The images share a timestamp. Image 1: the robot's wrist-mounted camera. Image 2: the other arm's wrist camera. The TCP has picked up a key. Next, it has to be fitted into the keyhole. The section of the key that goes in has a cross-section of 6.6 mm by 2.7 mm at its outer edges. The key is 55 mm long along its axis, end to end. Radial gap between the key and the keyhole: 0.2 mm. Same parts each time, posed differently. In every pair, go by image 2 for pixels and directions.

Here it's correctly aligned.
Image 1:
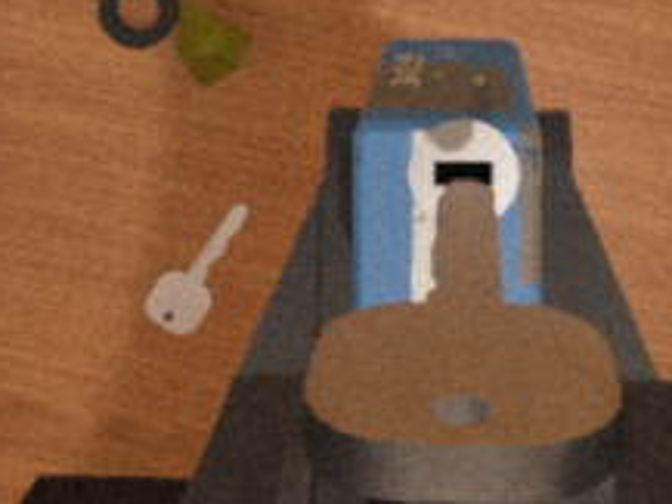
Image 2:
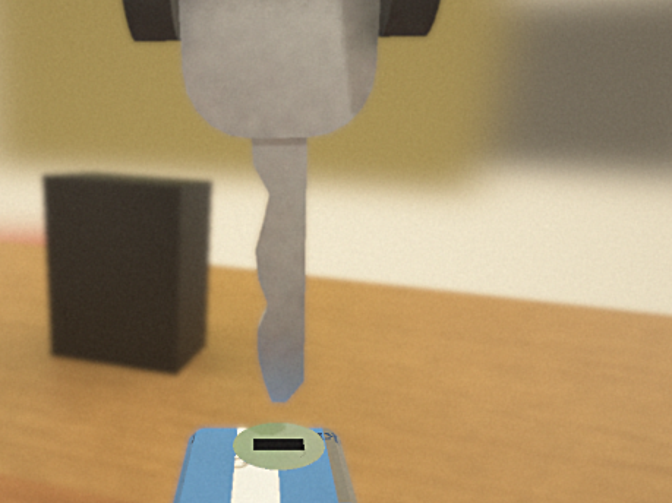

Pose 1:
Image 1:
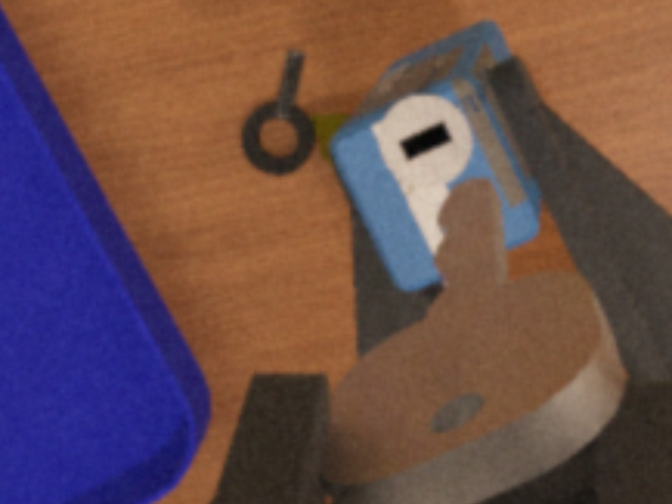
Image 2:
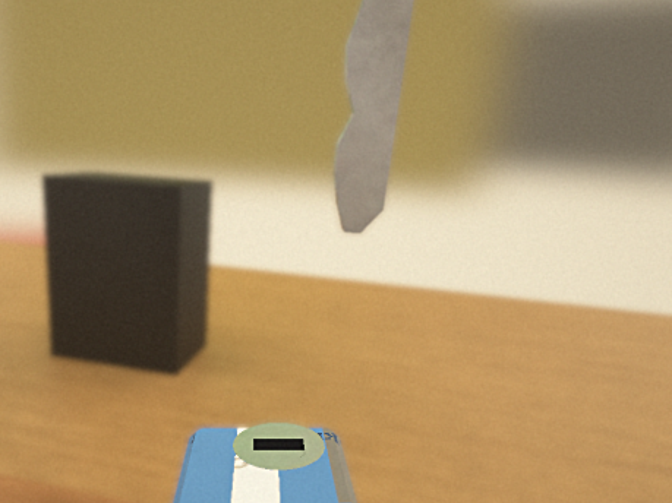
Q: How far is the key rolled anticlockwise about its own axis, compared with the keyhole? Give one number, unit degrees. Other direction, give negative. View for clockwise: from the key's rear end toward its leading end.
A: -1
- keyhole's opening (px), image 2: (278, 444)
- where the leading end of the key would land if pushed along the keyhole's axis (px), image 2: (342, 450)
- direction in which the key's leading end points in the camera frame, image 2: [-0.06, 0.94, 0.33]
